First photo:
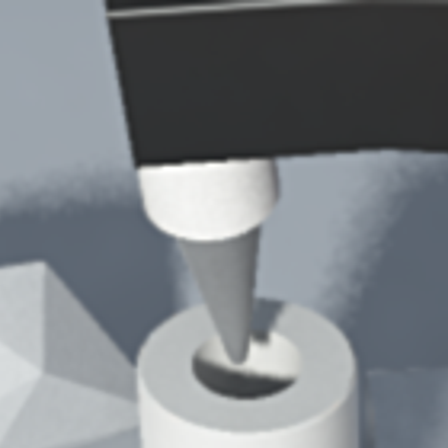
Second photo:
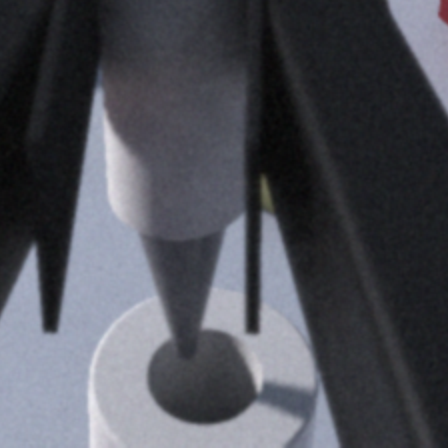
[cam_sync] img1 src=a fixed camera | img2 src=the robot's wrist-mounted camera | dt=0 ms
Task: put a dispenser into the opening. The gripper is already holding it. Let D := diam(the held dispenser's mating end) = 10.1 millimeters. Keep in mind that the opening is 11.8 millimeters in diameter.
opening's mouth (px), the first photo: (247, 364)
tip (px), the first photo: (238, 358)
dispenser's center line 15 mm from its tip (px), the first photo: (220, 245)
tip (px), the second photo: (185, 351)
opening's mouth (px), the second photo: (204, 375)
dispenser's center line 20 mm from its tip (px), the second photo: (181, 200)
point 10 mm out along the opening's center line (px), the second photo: (207, 310)
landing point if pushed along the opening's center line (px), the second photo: (184, 367)
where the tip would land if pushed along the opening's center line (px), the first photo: (239, 376)

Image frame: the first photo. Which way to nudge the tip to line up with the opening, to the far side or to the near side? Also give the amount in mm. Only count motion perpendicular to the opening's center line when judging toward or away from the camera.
2 mm to the far side

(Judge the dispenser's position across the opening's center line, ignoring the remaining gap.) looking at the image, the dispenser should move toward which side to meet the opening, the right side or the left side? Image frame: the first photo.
the right side

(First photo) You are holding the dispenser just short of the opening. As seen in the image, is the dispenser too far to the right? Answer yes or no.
No

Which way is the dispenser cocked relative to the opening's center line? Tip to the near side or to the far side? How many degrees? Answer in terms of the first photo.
3 deg to the far side

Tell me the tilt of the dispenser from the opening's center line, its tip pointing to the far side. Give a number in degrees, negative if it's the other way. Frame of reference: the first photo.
3

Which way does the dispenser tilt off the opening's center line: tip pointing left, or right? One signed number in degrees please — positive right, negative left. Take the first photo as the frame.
5

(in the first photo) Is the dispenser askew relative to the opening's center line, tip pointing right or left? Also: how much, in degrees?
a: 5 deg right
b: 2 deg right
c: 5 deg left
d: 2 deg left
a

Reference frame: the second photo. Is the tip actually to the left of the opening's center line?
yes

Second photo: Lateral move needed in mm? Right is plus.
2 mm
